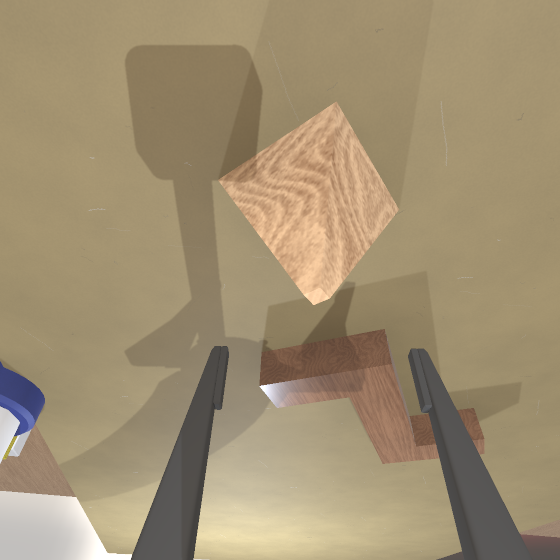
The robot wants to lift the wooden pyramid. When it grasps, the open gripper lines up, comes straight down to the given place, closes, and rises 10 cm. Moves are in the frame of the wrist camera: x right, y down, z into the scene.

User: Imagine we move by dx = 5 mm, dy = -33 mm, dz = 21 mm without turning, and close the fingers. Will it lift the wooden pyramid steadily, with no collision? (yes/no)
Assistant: no

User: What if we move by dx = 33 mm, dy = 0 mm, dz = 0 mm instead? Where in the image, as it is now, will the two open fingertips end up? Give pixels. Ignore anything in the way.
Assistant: (324, 349) and (506, 351)

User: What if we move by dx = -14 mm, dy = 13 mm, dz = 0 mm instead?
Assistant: (188, 388) and (367, 390)

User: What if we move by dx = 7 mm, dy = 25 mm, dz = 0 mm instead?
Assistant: (248, 423) and (428, 426)

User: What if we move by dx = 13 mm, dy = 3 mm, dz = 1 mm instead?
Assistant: (267, 358) and (446, 361)
